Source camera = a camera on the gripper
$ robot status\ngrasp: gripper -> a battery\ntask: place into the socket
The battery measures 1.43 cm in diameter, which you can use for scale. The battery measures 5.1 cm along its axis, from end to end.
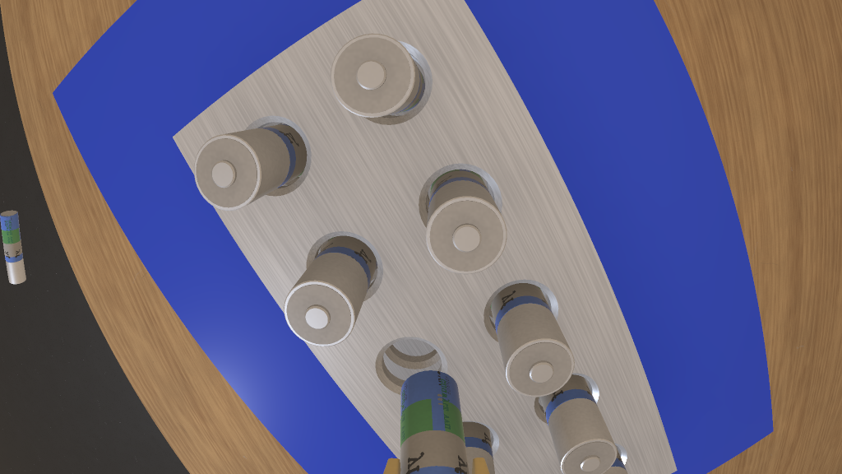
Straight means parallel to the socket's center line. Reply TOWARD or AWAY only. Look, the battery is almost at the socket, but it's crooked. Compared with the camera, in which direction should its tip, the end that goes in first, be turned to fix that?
AWAY
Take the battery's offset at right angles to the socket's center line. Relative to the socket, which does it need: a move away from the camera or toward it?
toward
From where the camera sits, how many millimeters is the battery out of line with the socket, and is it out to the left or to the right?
5.1 mm, to the right
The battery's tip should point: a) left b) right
b
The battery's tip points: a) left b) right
a
